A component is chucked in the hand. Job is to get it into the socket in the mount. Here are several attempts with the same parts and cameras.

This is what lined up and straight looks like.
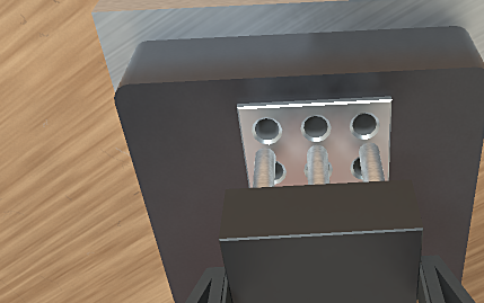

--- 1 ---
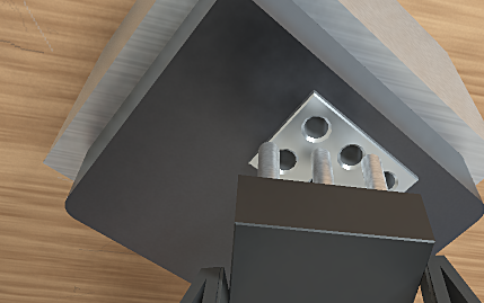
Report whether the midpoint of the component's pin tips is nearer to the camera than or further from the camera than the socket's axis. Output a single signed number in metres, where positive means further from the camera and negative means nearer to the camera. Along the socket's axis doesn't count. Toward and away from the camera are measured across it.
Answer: -0.0055

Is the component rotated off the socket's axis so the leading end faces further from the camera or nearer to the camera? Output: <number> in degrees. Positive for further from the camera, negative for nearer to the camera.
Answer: 0
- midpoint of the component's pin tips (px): (316, 178)
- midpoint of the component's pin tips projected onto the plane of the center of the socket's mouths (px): (314, 156)
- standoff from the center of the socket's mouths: 0.0106 m

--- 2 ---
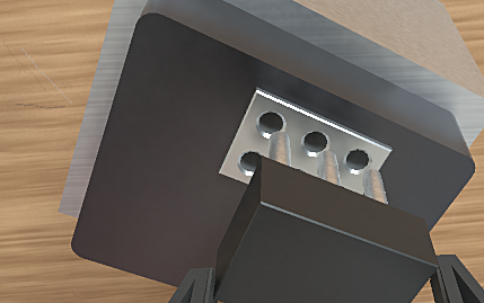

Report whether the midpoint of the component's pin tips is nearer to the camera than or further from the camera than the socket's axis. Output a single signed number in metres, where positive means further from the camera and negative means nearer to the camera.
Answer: -0.0018

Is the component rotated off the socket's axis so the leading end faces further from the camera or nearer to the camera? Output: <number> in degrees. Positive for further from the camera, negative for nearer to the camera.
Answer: +1
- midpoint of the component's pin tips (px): (315, 179)
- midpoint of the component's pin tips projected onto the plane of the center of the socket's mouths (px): (314, 156)
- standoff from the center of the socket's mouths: 0.0108 m

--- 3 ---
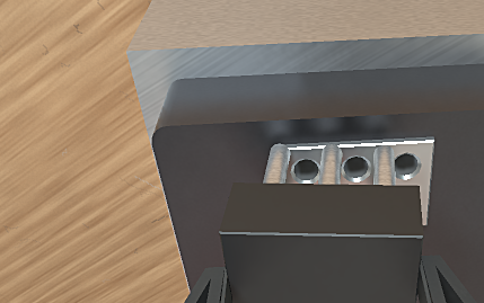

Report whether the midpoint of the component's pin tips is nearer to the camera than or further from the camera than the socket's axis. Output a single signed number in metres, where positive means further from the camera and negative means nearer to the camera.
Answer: -0.0062

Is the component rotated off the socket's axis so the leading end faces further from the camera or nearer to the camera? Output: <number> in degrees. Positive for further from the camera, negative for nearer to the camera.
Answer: -1
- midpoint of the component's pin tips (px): (332, 175)
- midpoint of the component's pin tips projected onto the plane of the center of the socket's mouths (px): (332, 171)
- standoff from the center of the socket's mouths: 0.0017 m

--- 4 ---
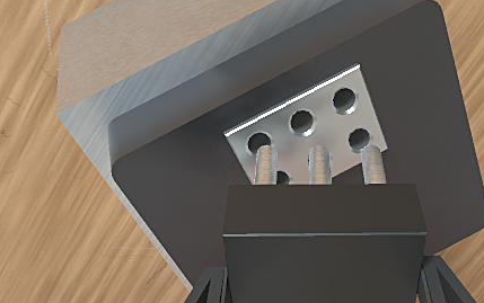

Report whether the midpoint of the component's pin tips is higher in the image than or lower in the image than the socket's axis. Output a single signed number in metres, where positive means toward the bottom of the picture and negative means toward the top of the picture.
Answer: +0.0017

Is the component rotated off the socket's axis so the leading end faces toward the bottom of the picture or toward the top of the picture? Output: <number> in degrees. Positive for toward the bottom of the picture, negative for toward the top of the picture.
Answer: -6
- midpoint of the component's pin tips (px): (318, 175)
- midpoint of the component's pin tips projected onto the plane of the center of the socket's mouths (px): (301, 150)
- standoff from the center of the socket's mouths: 0.0150 m
